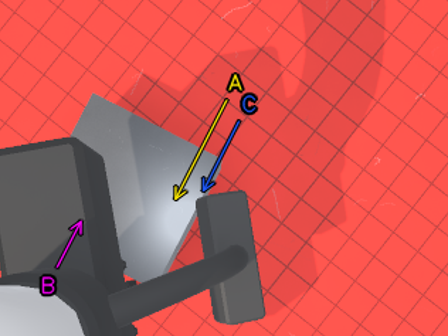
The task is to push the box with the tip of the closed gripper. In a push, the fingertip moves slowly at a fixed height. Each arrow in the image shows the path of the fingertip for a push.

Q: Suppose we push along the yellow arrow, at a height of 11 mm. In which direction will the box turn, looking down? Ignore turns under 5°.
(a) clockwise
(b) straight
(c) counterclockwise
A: a
